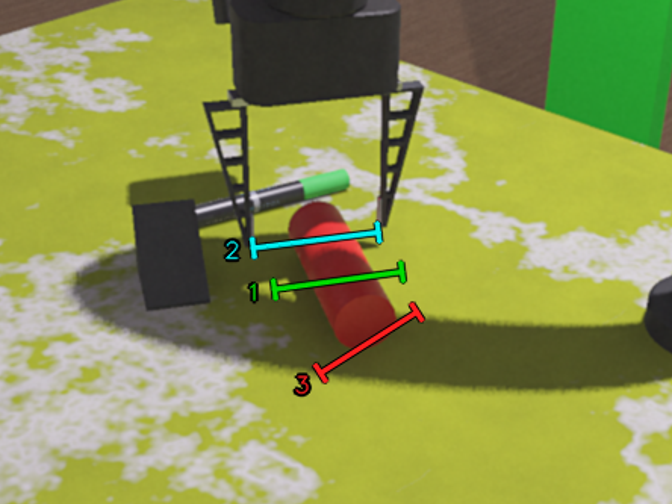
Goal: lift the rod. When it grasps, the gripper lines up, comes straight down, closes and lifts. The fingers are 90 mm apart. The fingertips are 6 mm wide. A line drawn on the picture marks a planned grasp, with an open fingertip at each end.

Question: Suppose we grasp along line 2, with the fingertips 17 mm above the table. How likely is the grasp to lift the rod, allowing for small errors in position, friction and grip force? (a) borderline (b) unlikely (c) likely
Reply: c
